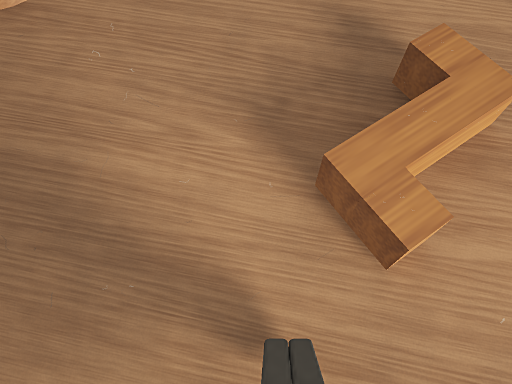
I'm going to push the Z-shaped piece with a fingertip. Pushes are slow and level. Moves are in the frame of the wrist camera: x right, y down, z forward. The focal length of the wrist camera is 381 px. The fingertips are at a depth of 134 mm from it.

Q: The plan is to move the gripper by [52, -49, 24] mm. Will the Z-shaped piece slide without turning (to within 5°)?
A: No.

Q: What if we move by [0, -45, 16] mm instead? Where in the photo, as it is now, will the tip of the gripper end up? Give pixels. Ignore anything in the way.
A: [284, 225]
